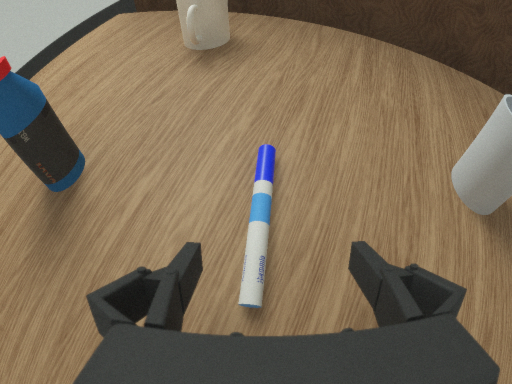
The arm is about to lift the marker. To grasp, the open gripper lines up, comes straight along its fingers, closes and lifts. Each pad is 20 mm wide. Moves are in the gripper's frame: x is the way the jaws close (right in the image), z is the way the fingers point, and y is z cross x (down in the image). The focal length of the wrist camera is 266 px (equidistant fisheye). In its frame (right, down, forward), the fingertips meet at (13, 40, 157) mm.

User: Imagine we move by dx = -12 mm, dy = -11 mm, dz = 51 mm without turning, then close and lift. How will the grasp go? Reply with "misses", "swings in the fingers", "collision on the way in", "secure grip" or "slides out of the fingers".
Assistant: secure grip
